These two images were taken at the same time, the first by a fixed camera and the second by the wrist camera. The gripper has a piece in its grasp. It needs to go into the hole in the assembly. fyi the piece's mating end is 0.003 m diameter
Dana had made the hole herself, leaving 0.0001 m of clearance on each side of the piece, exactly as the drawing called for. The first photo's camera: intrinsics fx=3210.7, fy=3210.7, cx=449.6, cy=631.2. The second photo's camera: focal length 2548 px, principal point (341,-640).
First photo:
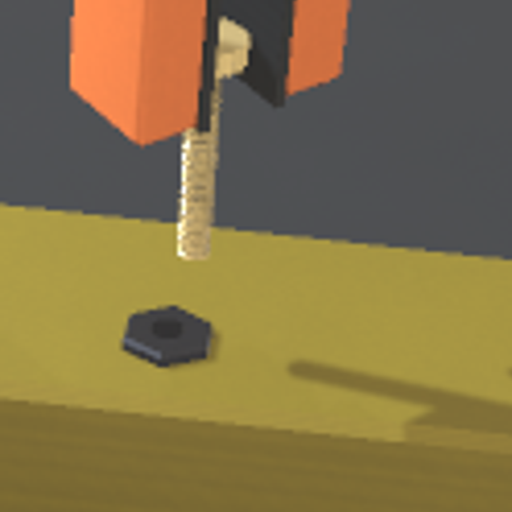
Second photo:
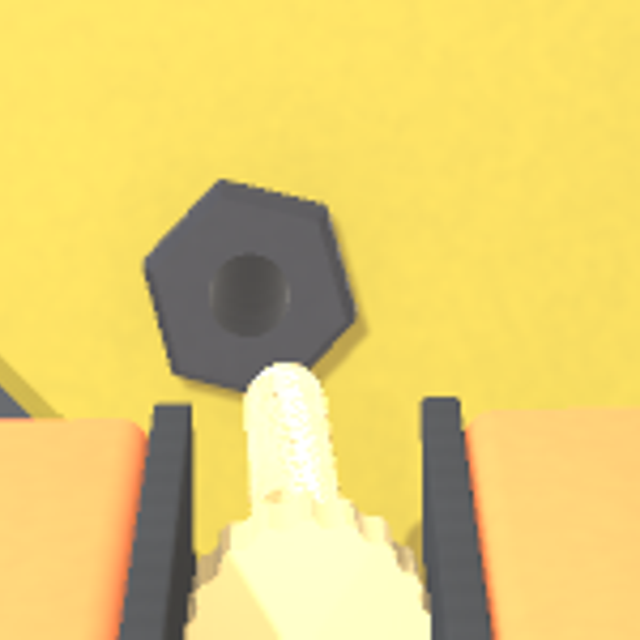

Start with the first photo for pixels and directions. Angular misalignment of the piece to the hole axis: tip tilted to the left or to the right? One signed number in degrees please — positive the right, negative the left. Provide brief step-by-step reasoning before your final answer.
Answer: Tip at (193,253)
10 mm back along its center line: (199,155)
If it were straight, that would be at (196,156)
The difference has a component of 3.4 px to the right
At about 11.46 px/mm, that's 3.4 / 11.46 = 0.3 mm
Its tail end leans asin(0.3 / 10) = 2° that way, so its tip points to the left
=> -2
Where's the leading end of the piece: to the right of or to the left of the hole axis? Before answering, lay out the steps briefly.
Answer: Tip at (193,253), hole at (167,329)
Gap along the axis ≈ 8.5 mm
Pushed straight in, it lands at (190,331)
Its miss has a component of 23.1 px to the right
Scale that way ≈ 11.01 px/mm
Offset = 23.1 / 11.01 = 2.1 mm
=> right
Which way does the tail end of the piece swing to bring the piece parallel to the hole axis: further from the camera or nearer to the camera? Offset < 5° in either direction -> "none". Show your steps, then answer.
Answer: If it were straight, the piece would be seen about 57° from end-on
It's seen about 59° from end-on
Its tail end leans 59 - 57 = 2° further from the camera, so its tip points nearer to the camera
=> none
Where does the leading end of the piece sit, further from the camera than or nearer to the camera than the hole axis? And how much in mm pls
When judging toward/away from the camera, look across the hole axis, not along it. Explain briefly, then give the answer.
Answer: The first photo: tip at (193,253), hole at (167,329)
The second photo: tip at (285,403), hole at (249,295)
Let g be the gap along the axis, d the offset away from the first photo's camera, and s the offset to the right in the first photo
s ≈ 2.1 mm
In the first photo it looks 6.9 mm out along the axis: 0.83 g + 0.56 d = 6.9
In the second photo it looks 3.6 mm out along the axis: 0.27 g - 0.82 d + 0.51 s = 3.6
Solving: g = 8.5 mm, d = -0.3 mm
=> nearer, 0.3 mm
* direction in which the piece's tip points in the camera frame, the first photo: [-0.11, 0.79, 0.61]
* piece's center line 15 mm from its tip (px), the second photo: (301,561)
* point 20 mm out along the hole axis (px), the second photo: (234,475)
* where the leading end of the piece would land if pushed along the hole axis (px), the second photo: (287,333)
